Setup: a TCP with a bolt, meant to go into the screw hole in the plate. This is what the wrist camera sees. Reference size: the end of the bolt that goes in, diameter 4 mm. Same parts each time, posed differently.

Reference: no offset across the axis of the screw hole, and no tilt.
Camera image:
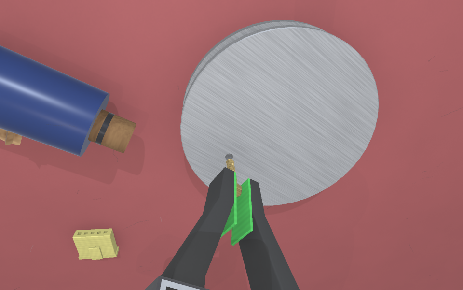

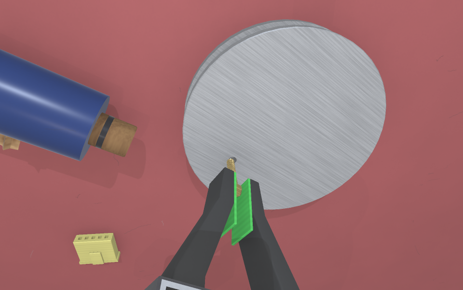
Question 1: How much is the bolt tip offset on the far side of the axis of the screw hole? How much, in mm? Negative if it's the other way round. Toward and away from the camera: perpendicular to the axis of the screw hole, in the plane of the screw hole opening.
0.5
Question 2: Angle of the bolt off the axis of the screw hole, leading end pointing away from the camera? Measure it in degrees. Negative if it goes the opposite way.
0

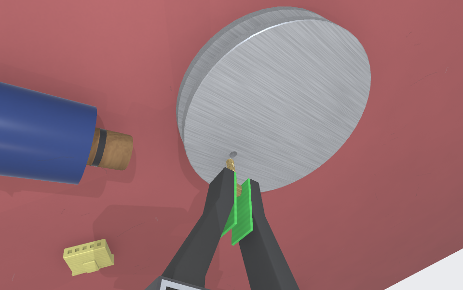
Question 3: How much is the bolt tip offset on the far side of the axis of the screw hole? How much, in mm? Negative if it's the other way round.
2.2
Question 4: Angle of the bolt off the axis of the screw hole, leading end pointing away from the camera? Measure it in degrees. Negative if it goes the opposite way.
13

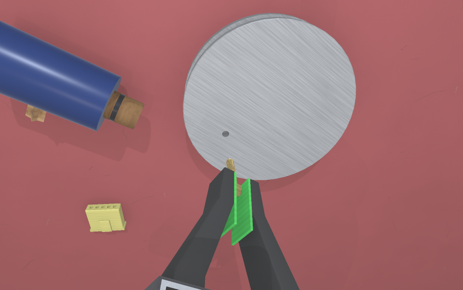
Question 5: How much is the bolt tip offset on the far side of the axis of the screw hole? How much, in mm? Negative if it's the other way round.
0.0
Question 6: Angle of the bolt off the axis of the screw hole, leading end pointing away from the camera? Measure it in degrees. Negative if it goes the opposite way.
0

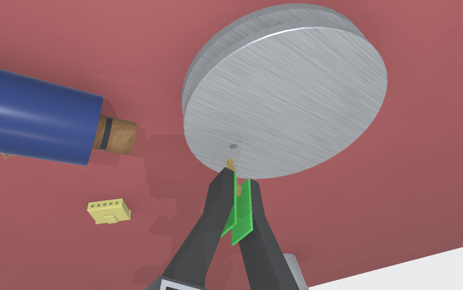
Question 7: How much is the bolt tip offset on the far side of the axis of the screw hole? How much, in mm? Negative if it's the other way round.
1.0

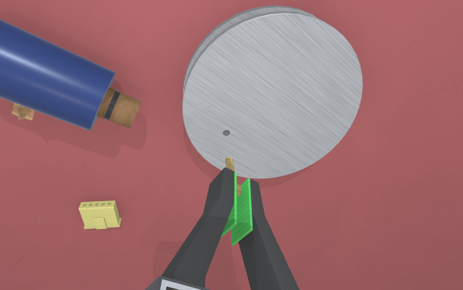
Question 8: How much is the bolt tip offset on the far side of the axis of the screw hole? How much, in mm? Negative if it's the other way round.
1.2
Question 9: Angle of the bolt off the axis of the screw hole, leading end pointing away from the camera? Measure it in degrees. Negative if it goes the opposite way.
0

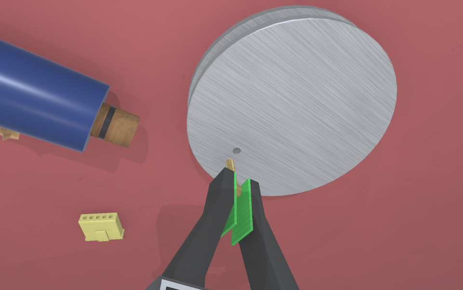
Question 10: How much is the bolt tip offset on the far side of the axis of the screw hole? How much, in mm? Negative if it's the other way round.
4.8
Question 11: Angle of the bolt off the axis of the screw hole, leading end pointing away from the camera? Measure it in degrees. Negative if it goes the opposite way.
7

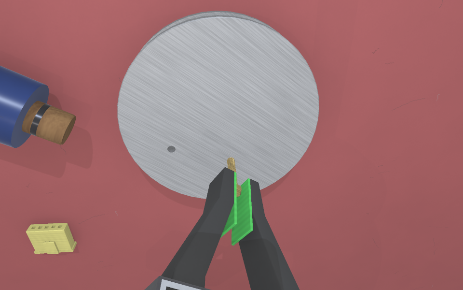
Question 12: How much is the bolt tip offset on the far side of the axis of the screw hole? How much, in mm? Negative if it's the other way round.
1.3
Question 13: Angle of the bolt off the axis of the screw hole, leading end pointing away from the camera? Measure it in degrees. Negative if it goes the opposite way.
-3
